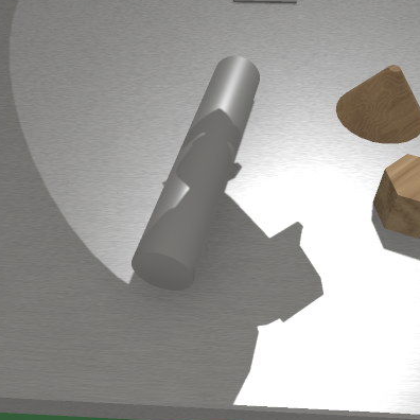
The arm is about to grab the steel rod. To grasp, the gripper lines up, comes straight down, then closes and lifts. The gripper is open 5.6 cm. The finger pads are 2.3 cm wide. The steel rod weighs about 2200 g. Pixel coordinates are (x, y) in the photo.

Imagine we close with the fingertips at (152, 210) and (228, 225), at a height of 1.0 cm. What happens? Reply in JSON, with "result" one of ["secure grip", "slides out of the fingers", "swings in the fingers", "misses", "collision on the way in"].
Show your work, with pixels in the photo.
Way in: clear.
The fingers overlap it by 3.2 cm from their tips.
Width at the pads: 4.1 cm
Once gripped, the pads press on it head-on.
Weight: about 2200 g
Center of mass: (206, 156), 5.2 cm horizontally from the middle of where it's gripped
That's more twist than the pads can resist.
Answer: {"result": "swings in the fingers"}
